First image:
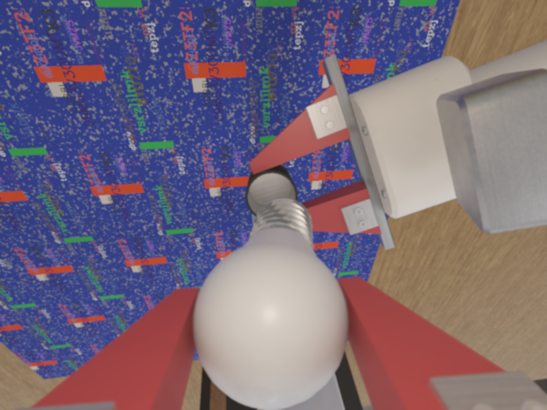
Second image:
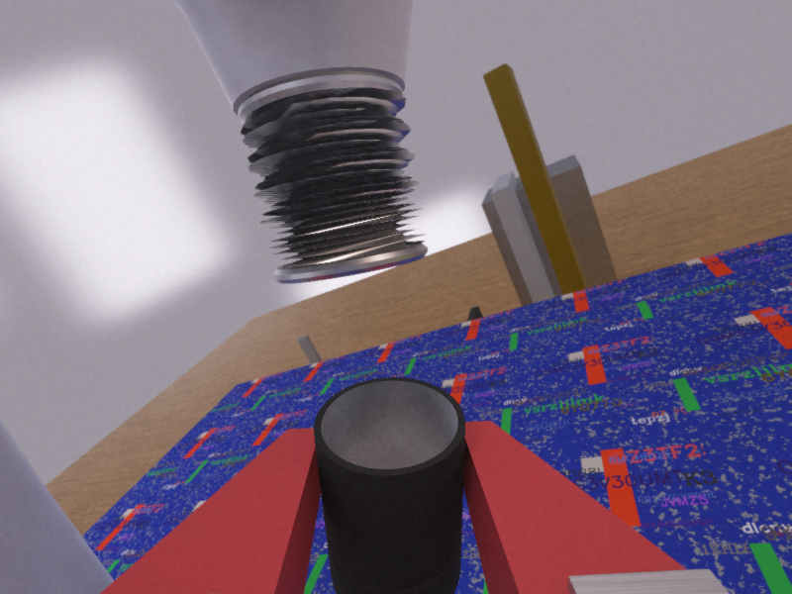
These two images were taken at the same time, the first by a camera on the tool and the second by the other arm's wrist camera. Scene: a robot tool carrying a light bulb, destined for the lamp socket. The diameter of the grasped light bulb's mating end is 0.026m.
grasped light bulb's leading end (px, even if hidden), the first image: [283, 221]
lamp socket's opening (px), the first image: [271, 196]
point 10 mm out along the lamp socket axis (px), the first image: [272, 201]
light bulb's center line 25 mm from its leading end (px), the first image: [279, 255]
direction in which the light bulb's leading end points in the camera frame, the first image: [0.10, -0.44, 0.89]
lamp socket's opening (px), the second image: [389, 418]
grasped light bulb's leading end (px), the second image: [352, 268]
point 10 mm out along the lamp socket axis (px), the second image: [387, 373]
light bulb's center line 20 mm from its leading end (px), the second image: [329, 141]
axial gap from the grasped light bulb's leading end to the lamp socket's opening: 32 mm
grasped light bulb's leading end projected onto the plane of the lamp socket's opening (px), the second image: [364, 428]
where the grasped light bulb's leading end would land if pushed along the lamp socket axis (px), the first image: [279, 202]
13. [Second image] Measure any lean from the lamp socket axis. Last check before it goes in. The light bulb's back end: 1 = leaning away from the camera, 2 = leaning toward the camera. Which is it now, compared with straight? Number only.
1
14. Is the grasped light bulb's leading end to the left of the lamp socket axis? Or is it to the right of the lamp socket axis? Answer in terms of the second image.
left
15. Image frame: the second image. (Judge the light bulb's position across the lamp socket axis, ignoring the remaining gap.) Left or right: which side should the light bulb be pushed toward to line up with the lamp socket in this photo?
right
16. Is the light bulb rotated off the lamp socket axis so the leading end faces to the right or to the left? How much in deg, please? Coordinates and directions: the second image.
right, 7°
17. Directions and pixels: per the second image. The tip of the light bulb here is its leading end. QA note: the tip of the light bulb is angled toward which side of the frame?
Right
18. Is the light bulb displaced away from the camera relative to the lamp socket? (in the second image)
No
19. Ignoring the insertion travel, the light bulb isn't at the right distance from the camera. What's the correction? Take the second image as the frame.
Move it farther from the camera.
